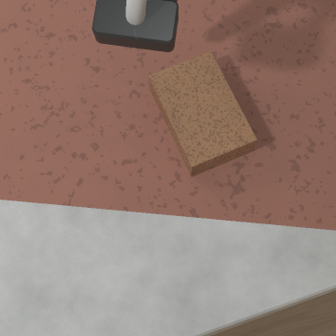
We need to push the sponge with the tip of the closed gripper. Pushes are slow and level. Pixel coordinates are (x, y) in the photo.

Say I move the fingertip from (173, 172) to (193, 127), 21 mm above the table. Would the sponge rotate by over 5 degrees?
Yes.
